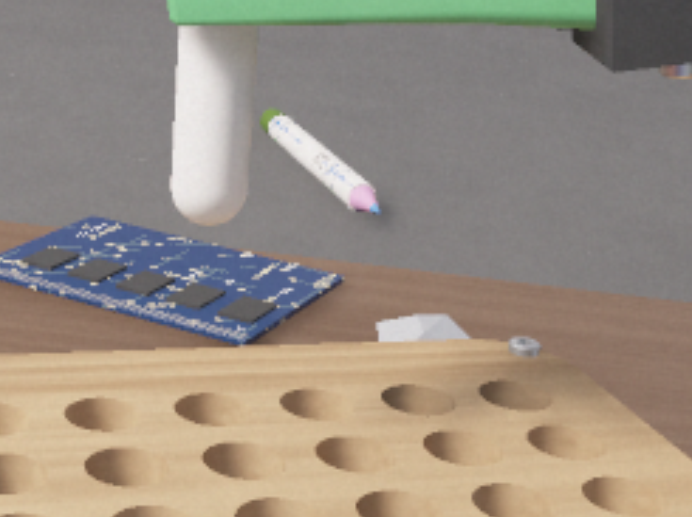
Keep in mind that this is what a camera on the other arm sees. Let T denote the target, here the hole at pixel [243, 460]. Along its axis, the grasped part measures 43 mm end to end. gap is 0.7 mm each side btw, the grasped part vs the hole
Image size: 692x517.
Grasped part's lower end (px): (207, 224)
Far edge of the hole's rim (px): (244, 441)
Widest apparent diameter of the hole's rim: 83 px
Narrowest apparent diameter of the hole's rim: 38 px
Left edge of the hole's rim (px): (202, 456)
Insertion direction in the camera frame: [-0.07, 0.91, 0.42]
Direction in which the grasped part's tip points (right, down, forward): [-0.05, 0.95, 0.30]
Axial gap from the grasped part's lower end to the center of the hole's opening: 27.3 mm
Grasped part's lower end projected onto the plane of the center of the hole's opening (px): (190, 446)
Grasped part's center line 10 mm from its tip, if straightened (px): (214, 134)
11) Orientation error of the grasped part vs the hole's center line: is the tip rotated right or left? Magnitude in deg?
1° right
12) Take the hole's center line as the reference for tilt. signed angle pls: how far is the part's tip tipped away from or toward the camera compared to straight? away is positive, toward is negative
-7°
